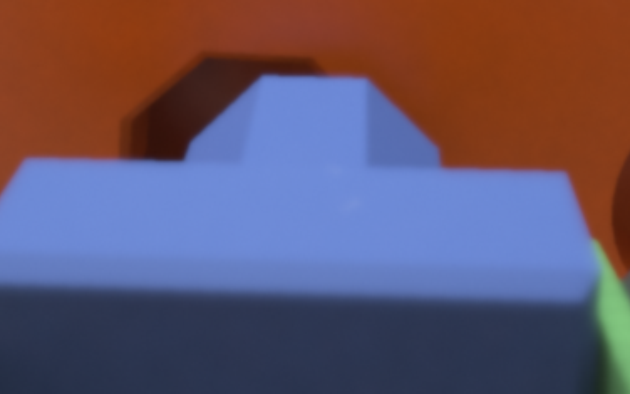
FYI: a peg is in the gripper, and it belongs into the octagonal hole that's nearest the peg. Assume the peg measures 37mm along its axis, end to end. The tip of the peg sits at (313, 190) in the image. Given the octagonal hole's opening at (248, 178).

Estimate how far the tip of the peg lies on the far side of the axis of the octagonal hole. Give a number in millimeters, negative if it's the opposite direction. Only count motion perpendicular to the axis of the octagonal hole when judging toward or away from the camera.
-1
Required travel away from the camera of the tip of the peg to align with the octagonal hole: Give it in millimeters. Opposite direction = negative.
1
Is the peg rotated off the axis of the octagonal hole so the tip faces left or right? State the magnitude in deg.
right, 4°
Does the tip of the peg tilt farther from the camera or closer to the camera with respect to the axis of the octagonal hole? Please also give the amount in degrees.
closer, 1°
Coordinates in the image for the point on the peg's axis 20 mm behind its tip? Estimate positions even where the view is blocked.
(299, 338)
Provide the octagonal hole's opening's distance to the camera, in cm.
9.8 cm
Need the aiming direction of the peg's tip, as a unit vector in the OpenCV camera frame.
[0.05, -0.21, 0.98]
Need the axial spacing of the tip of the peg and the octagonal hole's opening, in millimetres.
4 mm
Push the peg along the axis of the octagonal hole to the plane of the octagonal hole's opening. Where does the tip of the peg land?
(312, 170)
